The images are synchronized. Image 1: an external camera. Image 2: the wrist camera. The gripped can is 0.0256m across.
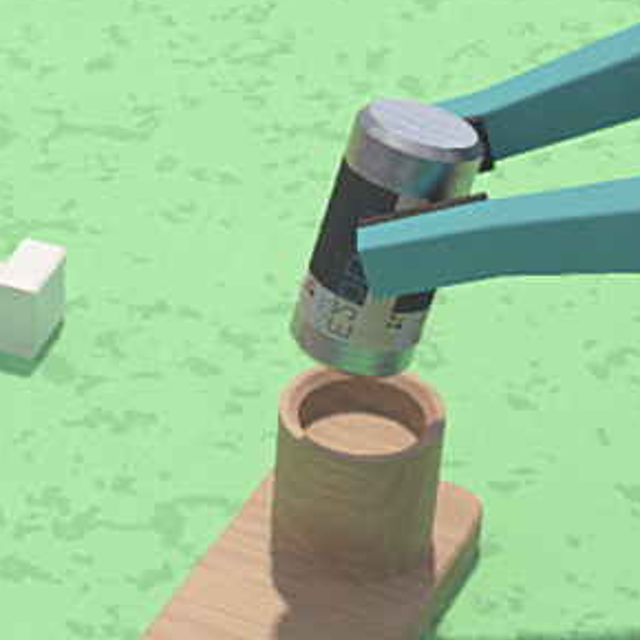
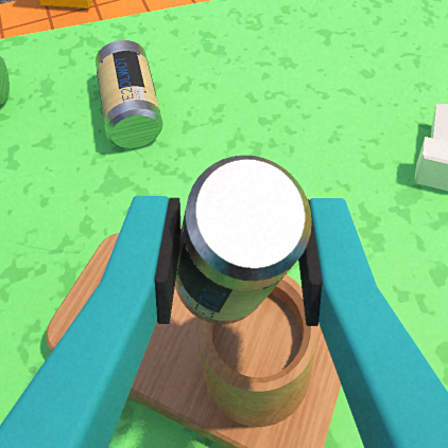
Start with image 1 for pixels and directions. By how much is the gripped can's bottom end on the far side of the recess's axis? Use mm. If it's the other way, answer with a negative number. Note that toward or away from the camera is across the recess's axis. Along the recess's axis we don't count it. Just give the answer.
-9.9
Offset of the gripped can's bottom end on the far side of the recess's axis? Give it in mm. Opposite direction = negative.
-9.9
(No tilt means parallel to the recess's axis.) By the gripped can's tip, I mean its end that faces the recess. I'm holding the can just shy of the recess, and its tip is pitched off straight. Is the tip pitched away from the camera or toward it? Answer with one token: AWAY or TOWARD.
TOWARD
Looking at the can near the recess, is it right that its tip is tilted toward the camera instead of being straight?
Yes
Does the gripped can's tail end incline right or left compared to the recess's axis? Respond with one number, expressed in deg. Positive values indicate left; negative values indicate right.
-12
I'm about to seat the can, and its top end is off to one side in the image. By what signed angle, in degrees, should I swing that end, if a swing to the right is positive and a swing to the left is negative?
-12°
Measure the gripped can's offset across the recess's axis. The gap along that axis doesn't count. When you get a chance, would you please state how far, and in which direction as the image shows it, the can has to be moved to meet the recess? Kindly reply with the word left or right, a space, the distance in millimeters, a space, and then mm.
right 4.1 mm
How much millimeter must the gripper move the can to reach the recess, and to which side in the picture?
4.1 mm to the right
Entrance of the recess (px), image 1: [362, 409]
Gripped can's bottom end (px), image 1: [347, 351]
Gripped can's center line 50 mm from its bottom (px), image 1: [421, 127]
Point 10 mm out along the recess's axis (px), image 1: [366, 370]
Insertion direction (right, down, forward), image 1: [-0.01, 0.79, 0.62]
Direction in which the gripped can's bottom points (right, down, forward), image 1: [-0.24, 0.85, 0.48]
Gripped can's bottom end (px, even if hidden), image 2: [220, 273]
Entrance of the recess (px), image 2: [257, 323]
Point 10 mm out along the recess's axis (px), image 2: [256, 309]
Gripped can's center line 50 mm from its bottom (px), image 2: [250, 212]
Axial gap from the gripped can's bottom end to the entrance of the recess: 21.5 mm
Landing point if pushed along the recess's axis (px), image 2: [223, 307]
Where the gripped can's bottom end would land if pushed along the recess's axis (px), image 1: [340, 436]
